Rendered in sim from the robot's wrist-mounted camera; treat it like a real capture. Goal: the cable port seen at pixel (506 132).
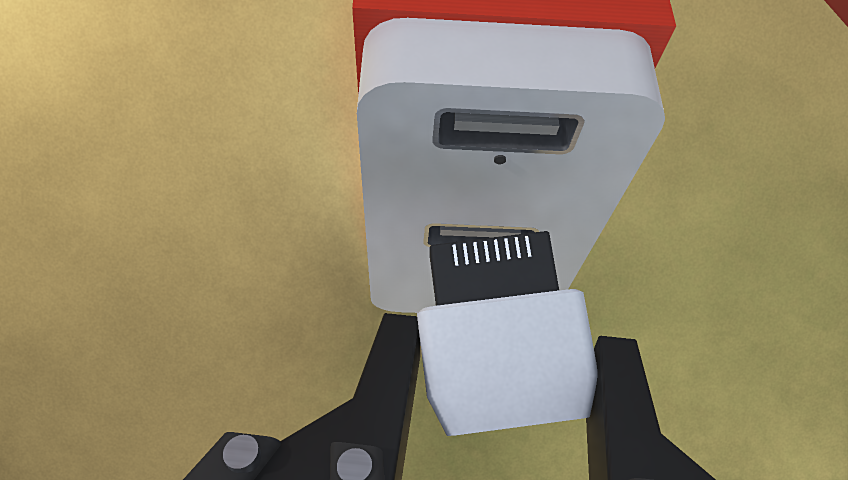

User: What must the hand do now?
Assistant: Swing the held cable plug's back end 6.3° left and 17.0° toward the camera, pivoting on its leading end. Roll it 3.5° clockwise, as seen from its back end. Shift the held cable plug 4 mm right and 17 mm toward the camera. Then push it straight in.
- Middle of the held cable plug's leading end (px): (487, 242)
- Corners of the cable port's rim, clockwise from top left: (440, 111), (580, 118), (567, 151), (437, 144)
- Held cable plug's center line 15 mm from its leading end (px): (500, 330)
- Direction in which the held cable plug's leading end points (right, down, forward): [-0.12, -0.97, 0.23]
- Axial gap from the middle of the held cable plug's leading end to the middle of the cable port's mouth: 10 mm
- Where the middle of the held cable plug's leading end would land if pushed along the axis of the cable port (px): (486, 193)
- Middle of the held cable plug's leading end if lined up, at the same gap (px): (509, 185)
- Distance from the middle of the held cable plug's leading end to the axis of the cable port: 17 mm
